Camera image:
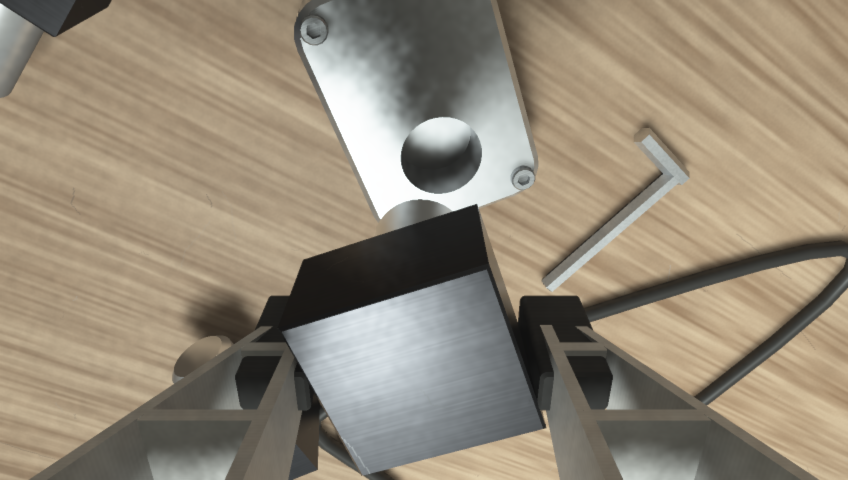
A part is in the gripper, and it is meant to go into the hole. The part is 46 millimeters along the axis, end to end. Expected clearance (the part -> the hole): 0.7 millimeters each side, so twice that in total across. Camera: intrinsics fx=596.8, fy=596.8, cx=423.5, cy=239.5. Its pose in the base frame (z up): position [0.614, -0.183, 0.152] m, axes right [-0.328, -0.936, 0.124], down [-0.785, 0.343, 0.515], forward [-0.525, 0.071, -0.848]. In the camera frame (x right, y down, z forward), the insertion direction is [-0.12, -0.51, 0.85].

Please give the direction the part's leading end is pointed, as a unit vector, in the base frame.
[-0.11, -0.09, -0.99]

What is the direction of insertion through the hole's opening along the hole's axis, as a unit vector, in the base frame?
[0.00, 0.00, -1.00]

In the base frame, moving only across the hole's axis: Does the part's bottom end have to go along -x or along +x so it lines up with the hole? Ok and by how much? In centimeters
0.24 cm +x

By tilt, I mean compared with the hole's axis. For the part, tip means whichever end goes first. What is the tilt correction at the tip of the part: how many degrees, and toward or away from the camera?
6° toward the camera

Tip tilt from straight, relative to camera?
6° away from the camera.

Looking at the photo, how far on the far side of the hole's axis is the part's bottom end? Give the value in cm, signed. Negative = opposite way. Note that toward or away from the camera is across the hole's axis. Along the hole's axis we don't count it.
+0.31

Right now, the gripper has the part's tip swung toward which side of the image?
Right

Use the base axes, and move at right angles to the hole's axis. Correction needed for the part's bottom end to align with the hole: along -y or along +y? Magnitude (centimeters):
1.01 cm -y

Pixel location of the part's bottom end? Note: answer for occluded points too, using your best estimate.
(420, 237)

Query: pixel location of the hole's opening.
(441, 156)

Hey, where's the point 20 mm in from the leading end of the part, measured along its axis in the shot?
(419, 287)

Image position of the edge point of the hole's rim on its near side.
(431, 119)

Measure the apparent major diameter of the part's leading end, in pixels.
73

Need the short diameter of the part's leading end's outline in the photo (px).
65

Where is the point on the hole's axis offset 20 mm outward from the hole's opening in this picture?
(455, 193)

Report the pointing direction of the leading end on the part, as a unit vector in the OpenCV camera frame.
[0.00, -0.45, 0.89]

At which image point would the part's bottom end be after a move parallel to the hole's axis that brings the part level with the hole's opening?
(406, 179)

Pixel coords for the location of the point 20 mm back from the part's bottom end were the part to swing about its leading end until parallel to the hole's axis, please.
(433, 293)

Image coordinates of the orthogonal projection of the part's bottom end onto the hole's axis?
(462, 211)

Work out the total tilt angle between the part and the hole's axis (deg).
8
